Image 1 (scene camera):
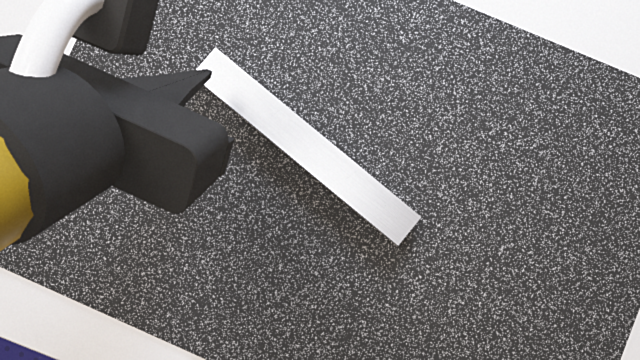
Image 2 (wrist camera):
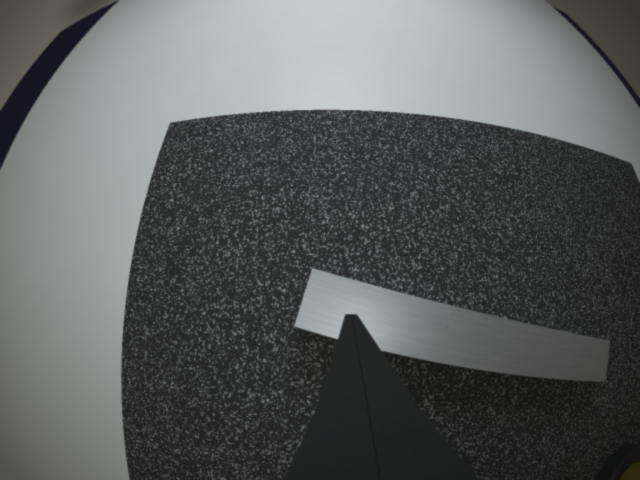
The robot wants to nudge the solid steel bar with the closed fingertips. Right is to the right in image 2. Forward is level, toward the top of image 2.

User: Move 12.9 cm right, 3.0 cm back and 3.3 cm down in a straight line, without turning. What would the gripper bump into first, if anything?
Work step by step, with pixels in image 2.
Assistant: Path of the gripper's tip: [350, 319] to [550, 353]
Height above the table: 5.1 cm to 1.8 cm
After 11.2 cm, a finger hits the solid steel bar at [526, 354].
Answer: The solid steel bar
